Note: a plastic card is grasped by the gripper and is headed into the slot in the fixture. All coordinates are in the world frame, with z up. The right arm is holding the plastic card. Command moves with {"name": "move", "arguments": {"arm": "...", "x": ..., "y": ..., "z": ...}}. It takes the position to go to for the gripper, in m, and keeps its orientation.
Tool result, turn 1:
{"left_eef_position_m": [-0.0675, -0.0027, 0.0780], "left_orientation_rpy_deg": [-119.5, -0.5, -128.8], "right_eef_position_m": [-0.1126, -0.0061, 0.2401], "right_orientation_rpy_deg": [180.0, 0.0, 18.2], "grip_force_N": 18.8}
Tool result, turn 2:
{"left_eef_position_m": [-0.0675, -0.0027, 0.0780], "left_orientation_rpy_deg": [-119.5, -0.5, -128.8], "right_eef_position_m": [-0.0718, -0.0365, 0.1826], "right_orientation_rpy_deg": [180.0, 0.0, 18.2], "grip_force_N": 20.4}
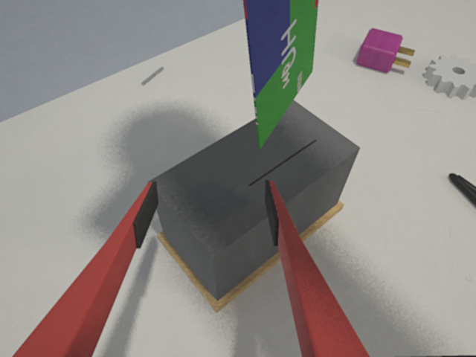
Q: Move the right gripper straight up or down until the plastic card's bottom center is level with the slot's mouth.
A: {"name": "move", "arguments": {"arm": "right", "x": -0.0718, "y": -0.0365, "z": 0.1383}}

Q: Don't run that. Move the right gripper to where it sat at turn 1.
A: {"name": "move", "arguments": {"arm": "right", "x": -0.1126, "y": -0.0061, "z": 0.2401}}
